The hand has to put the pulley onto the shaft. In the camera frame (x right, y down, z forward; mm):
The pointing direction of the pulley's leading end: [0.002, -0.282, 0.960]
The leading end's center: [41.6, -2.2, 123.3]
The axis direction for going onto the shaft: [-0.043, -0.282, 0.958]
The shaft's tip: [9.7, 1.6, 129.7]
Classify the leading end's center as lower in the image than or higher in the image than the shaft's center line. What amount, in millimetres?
Higher, 5 mm
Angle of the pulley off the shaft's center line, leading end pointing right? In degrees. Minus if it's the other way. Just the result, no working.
2.6
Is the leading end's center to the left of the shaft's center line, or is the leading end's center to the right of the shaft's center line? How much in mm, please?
Right, 32 mm
